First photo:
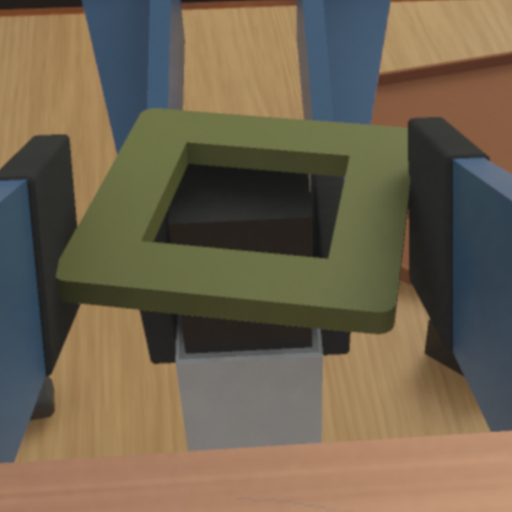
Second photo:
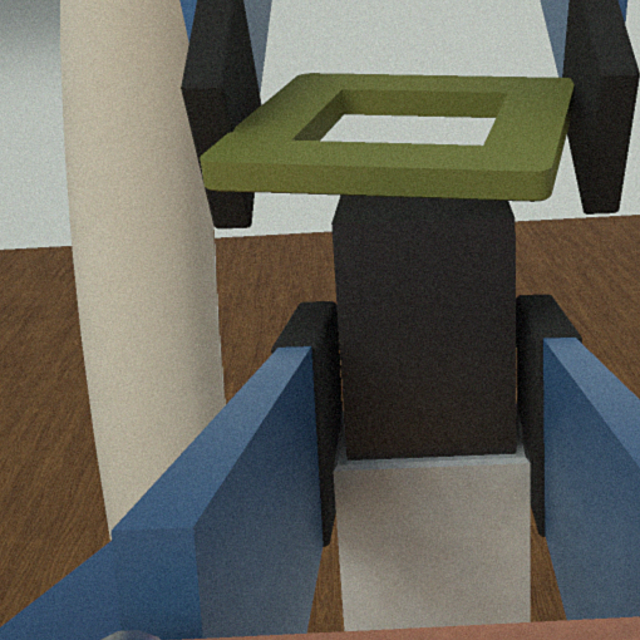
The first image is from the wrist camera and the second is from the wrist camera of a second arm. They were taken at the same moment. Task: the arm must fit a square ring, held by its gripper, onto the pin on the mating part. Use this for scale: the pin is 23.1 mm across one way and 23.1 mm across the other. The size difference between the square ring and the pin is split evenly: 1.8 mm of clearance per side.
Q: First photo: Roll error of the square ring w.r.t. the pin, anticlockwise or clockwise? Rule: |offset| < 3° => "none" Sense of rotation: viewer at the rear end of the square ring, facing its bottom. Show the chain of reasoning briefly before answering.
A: Across its bottom, its midline runs from (104, 204) to (405, 231)
Matched to the pin, that would run from (98, 223) to (404, 212)
So it's rolled about 12° clockwise
Answer: clockwise
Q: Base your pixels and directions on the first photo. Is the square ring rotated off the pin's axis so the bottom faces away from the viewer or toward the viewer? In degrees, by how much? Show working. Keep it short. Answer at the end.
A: Bottom at (252, 218)
10 mm back along its center line: (250, 162)
If it were straight, that would be at (249, 168)
The difference has a component of 6.4 px away from the viewer
At about 4.52 px/mm, that's 6.4 / 4.52 = 1.4 mm
Its rear end leans asin(1.4 / 10) = 8° that way, so its bottom points toward the viewer
Answer: toward, 8°
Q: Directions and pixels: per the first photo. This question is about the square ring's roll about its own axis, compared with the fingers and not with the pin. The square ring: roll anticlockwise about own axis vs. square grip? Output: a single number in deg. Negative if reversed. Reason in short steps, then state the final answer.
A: Across its bottom, its midline runs from (104, 204) to (405, 231)
Square in the fingers, that would run from (98, 224) to (403, 211)
So it's rolled about 13° clockwise
Answer: -13
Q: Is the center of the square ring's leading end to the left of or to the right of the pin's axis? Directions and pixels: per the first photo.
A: right
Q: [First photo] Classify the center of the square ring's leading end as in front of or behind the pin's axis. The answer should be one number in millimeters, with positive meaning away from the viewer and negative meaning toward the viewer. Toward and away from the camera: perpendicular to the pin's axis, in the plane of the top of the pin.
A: -16.6
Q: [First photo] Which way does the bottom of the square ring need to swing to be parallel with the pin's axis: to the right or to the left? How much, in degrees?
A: right, 1°
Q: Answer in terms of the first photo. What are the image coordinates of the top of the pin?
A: (239, 172)
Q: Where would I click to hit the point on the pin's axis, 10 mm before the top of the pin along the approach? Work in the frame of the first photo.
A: (236, 126)
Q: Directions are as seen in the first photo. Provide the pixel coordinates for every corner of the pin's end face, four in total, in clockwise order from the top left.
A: (173, 131), (304, 126), (312, 217), (168, 223)
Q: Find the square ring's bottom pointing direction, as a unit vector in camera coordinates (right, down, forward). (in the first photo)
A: [0.00, 0.83, 0.56]
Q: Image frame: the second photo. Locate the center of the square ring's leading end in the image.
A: (408, 142)
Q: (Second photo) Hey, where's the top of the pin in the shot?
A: (423, 200)
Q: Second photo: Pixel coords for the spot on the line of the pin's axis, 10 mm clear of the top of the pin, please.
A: (420, 126)
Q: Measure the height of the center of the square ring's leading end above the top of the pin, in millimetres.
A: 5.3 mm
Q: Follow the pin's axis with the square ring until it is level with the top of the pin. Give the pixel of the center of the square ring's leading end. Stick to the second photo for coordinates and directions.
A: (409, 177)
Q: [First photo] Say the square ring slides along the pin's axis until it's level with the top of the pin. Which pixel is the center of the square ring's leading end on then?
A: (253, 242)
